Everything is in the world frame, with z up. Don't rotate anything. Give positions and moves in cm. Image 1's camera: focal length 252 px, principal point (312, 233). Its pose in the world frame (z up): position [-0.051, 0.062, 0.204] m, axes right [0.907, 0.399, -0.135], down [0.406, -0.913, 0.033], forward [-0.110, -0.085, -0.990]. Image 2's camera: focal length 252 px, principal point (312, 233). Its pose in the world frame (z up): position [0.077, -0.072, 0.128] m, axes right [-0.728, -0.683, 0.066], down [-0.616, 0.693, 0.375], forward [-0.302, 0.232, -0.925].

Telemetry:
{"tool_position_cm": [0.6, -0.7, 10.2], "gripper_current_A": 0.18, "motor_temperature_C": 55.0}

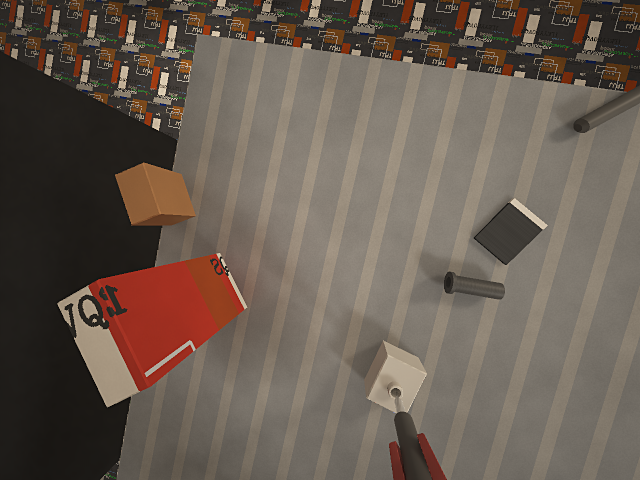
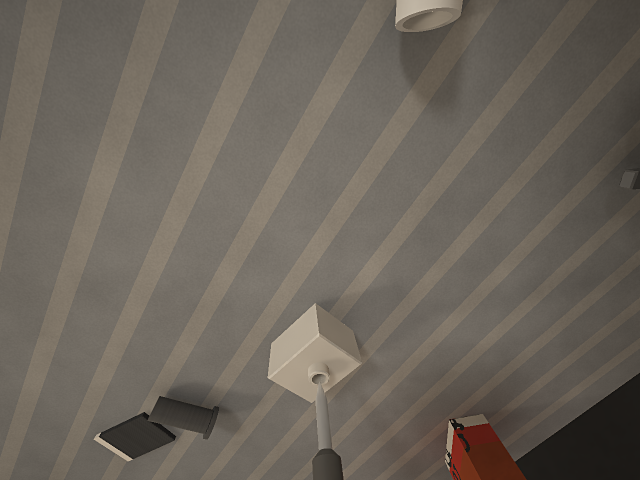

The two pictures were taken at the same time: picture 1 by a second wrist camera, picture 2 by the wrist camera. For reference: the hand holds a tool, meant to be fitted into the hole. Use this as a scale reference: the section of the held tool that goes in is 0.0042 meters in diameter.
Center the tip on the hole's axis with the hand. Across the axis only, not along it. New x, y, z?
[0.6, -0.7, 10.2]
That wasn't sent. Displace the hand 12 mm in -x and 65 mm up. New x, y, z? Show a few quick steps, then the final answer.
Now at [0.6, -0.7, 10.2]
Move by [-1.2, 0.0, 6.5]
x: 0.6 - 1.2 = -0.6
y: -0.7 + 0.0 = -0.7
z: 10.2 + 6.5 = 16.7
Answer: [-0.6, -0.7, 16.7]
